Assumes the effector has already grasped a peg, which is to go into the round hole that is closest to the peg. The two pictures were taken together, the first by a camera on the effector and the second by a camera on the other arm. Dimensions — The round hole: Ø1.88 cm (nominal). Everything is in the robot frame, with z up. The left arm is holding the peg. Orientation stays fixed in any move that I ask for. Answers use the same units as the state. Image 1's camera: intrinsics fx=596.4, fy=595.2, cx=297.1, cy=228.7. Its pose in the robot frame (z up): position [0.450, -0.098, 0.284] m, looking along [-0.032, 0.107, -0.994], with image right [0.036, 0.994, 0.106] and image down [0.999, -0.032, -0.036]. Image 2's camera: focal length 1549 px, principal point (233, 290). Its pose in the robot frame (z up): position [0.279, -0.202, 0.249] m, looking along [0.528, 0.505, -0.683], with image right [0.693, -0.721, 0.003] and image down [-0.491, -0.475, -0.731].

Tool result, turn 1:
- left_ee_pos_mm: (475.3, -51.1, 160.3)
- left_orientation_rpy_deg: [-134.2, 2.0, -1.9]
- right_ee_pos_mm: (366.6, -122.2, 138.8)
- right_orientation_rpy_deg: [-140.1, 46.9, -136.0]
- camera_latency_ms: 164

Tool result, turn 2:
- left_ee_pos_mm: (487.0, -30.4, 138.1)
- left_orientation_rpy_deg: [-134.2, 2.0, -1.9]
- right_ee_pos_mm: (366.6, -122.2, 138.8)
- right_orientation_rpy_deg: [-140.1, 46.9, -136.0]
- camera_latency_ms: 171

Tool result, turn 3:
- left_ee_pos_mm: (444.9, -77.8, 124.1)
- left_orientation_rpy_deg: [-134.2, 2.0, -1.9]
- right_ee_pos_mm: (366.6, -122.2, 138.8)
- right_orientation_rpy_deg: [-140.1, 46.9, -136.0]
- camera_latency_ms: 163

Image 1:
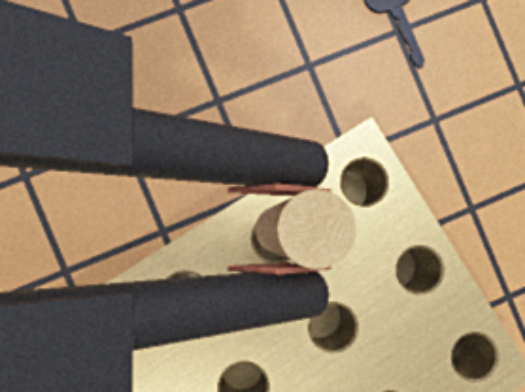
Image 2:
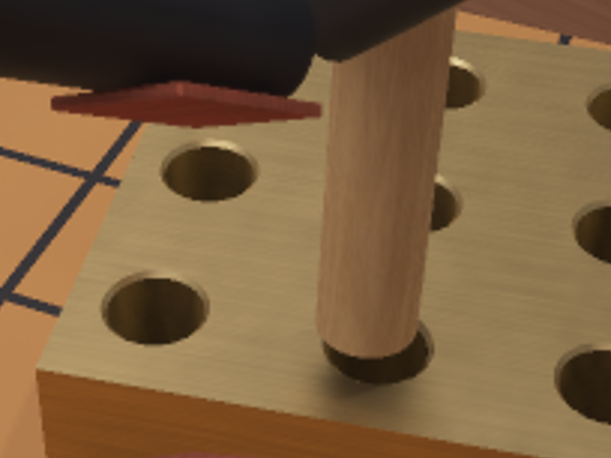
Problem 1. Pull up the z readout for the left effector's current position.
124.1 mm
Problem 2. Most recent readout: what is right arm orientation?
[-140.1, 46.9, -136.0]
